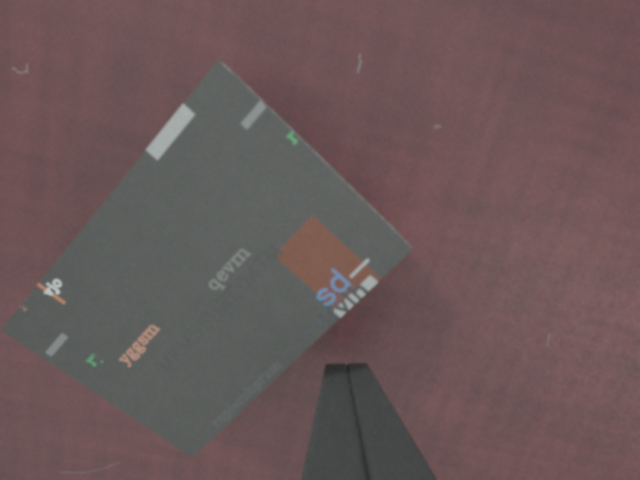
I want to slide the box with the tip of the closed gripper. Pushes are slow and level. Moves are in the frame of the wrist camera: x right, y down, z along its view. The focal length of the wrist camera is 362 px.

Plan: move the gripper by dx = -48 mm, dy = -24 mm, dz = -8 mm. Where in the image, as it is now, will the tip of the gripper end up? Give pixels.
[166, 293]

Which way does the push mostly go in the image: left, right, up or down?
left

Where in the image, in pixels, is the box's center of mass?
[214, 273]

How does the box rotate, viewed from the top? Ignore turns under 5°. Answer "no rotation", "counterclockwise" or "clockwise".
clockwise
